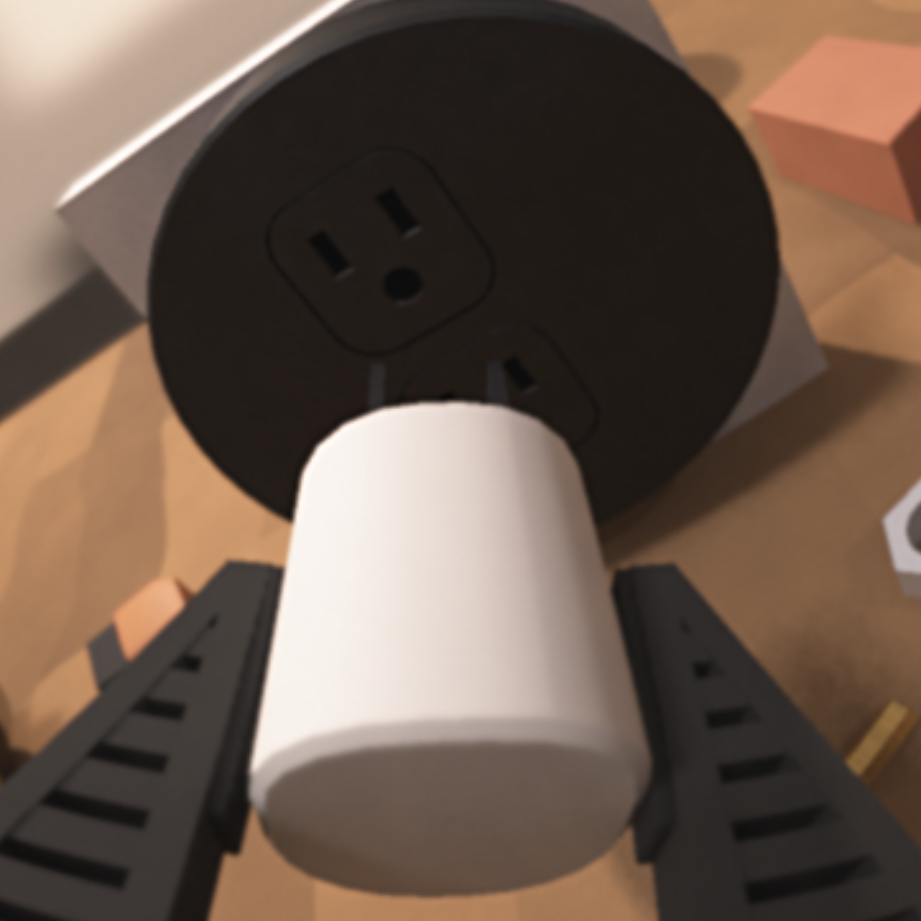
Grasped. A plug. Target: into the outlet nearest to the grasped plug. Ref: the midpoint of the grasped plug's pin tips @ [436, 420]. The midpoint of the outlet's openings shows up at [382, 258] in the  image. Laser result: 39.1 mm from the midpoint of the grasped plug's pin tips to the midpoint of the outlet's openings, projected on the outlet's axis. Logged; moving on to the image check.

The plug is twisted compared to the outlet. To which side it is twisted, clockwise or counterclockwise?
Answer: Clockwise
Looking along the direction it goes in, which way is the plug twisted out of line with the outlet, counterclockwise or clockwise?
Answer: It's twisted 32° clockwise out of line.
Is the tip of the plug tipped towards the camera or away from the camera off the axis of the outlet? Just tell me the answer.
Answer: away
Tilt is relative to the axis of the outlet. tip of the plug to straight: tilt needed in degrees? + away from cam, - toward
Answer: -2°
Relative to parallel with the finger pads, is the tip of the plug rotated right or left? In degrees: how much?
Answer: left, 3 degrees
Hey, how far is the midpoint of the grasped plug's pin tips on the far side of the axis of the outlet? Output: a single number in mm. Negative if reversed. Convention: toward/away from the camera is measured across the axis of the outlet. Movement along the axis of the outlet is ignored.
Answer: +1
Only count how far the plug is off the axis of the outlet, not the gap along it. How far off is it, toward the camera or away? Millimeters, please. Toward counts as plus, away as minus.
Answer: -1 mm
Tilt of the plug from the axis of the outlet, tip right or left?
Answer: right
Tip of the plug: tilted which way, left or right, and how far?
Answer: 2° to the right
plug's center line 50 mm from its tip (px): [449, 822]
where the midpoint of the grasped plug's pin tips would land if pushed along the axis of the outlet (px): [418, 264]
